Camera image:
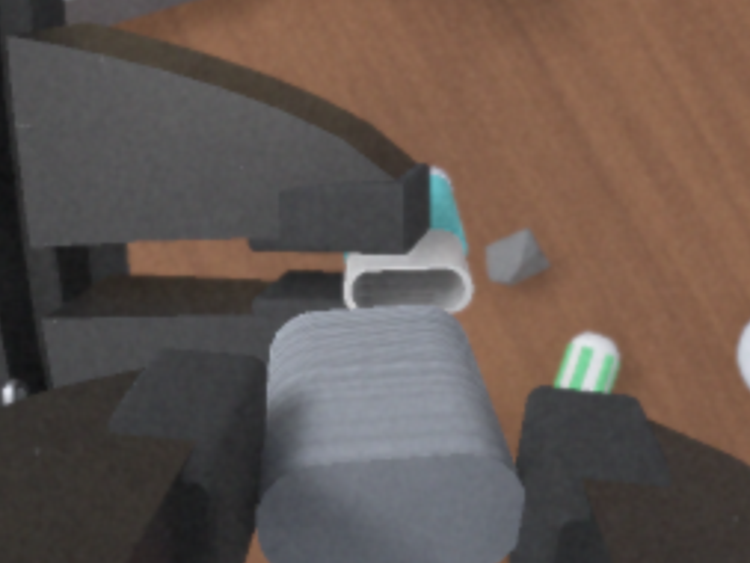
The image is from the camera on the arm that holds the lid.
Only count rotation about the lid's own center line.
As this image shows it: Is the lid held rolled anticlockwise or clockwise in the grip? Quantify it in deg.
8° anticlockwise
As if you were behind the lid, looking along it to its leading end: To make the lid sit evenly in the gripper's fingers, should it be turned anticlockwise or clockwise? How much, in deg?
8° clockwise
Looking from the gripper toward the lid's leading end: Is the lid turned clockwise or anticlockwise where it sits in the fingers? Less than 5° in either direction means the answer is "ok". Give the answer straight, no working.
Anticlockwise
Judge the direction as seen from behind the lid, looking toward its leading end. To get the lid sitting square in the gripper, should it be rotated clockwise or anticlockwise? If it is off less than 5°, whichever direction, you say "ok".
Clockwise
